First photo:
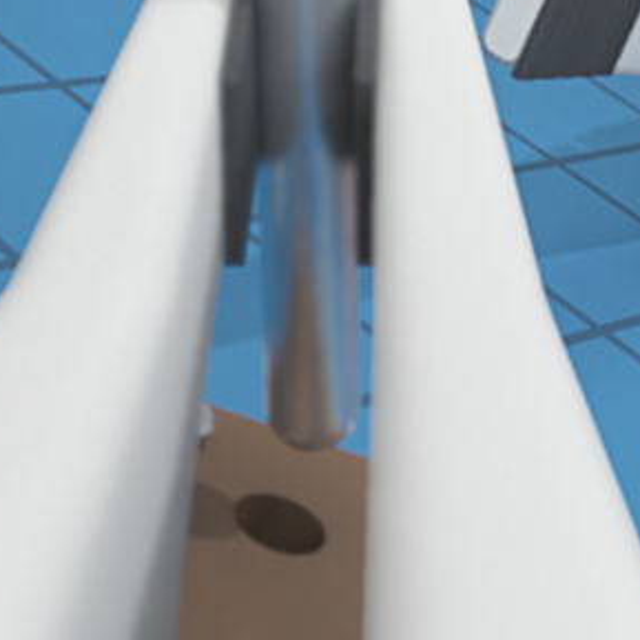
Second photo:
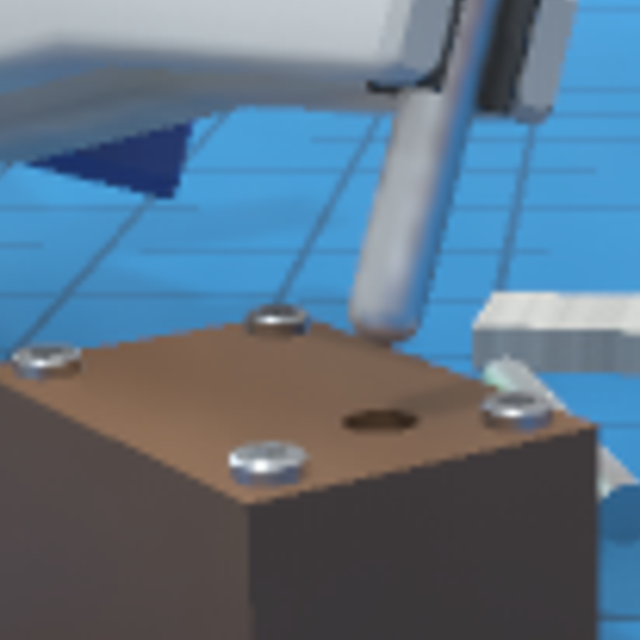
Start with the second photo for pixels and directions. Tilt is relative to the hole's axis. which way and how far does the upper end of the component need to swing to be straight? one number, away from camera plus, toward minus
-13°
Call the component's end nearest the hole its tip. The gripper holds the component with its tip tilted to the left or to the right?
The tip is tilted to the left.
